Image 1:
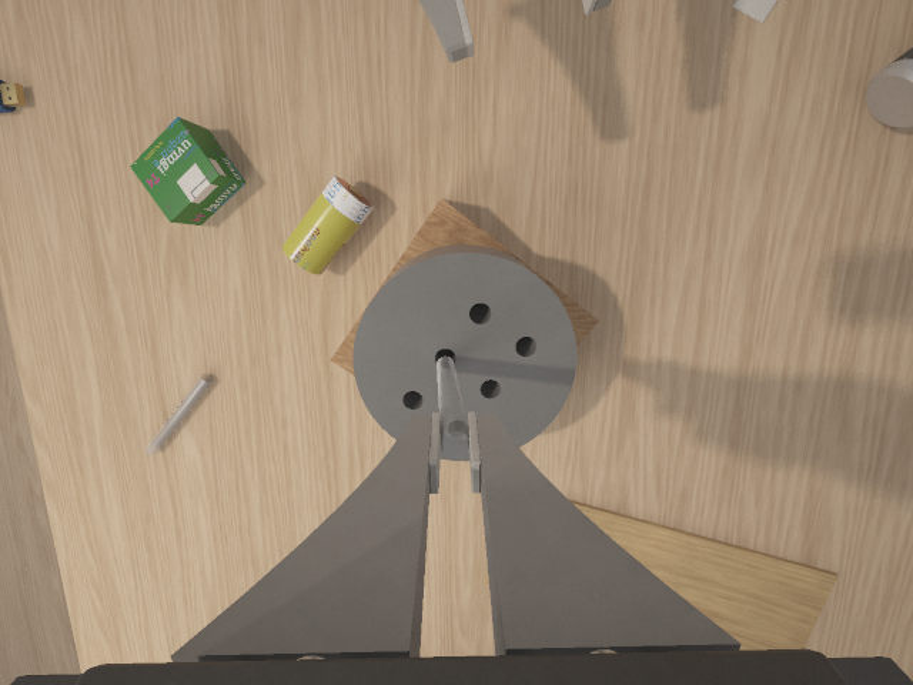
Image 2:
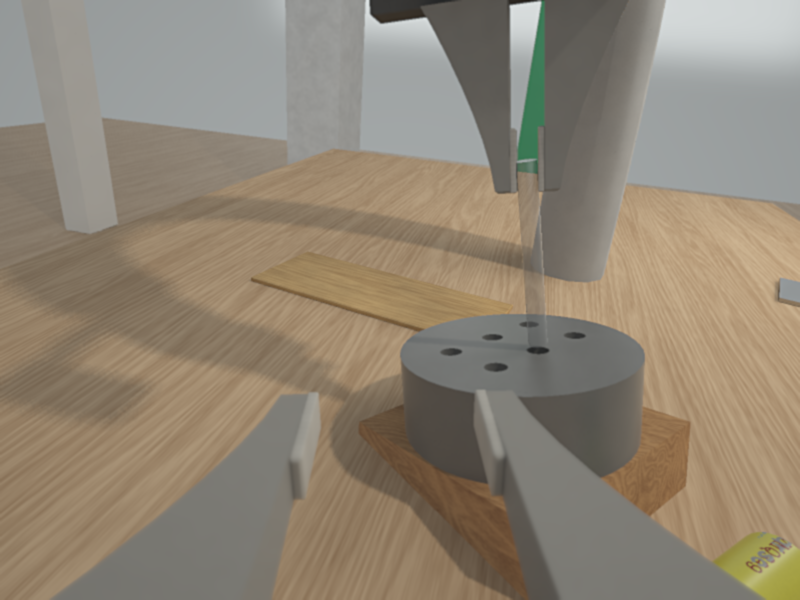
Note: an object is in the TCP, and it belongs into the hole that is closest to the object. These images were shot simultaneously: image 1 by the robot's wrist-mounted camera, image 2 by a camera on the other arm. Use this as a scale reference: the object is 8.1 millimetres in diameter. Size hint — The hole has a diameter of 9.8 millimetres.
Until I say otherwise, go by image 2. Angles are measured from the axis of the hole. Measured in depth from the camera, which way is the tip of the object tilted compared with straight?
Away from the camera
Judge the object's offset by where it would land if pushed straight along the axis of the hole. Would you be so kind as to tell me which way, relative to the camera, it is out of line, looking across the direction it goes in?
Away from the camera
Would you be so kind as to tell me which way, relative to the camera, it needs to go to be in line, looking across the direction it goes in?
Toward the camera
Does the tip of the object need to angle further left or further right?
Further left
